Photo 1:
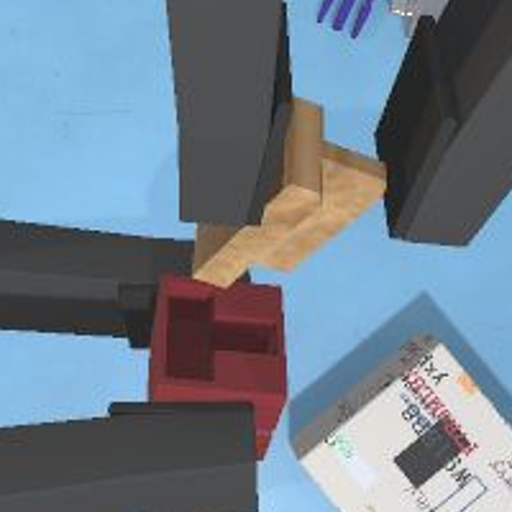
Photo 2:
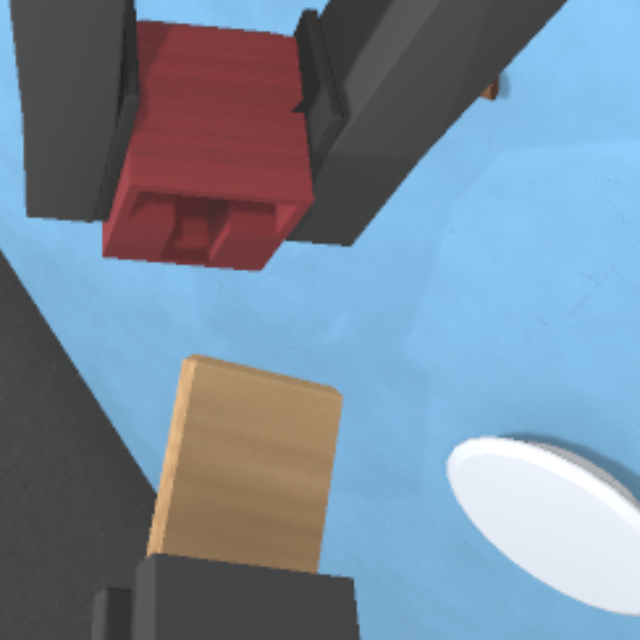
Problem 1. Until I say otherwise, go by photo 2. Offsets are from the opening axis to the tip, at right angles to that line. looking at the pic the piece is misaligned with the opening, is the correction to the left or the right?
to the left

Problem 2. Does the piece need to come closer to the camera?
Yes.

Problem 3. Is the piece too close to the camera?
No.

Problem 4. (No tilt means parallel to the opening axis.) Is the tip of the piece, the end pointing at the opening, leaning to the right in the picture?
Yes

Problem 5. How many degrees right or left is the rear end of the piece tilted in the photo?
13° left.

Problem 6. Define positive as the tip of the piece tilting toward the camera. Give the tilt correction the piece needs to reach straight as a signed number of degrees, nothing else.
-16
